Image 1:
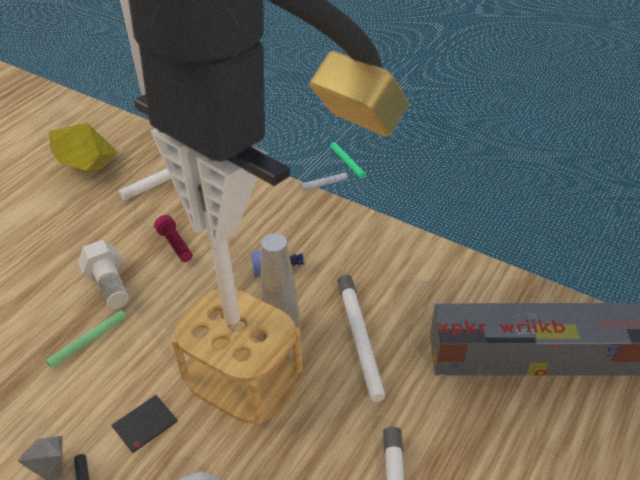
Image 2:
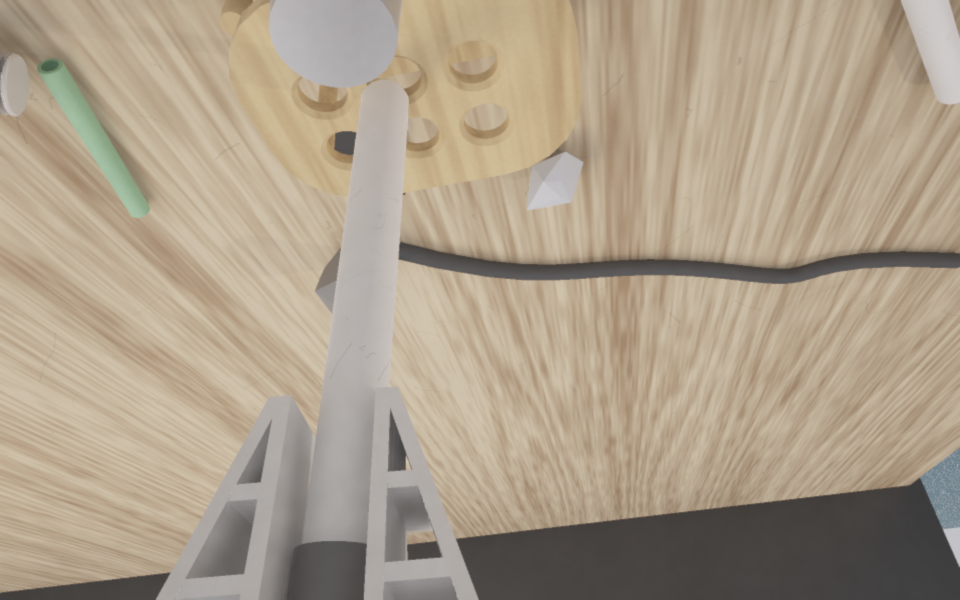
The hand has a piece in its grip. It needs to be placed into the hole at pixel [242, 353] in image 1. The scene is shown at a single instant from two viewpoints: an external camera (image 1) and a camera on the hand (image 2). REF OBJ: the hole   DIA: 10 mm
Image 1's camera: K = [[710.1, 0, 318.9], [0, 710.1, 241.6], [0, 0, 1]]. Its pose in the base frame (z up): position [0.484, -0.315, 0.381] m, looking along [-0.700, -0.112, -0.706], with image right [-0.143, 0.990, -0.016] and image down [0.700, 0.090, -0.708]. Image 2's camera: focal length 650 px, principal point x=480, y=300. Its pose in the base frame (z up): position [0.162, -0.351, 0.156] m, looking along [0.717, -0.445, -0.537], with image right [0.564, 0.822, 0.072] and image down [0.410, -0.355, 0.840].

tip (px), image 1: x=232, y=319
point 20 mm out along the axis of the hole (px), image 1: x=239, y=331
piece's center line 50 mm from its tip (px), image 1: x=221, y=257
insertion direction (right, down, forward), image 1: [0.02, 0.71, 0.71]
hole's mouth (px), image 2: x=486, y=125
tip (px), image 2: x=385, y=97
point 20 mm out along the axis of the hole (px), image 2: x=494, y=194
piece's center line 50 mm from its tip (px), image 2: x=364, y=307
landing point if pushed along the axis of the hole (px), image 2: x=385, y=87
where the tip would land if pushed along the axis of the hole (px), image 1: x=233, y=322
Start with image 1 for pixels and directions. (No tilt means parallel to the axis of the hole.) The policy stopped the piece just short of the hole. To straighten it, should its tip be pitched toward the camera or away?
Its tip should be pitched away from the camera.
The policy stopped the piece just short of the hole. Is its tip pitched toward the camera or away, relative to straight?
Its tip is pitched toward the camera.
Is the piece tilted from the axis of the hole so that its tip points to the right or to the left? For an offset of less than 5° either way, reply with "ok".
ok
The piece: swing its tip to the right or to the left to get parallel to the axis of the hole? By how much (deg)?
left, 1°
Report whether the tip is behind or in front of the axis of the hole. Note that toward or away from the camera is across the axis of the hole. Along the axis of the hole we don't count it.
behind
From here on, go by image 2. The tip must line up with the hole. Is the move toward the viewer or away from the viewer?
away
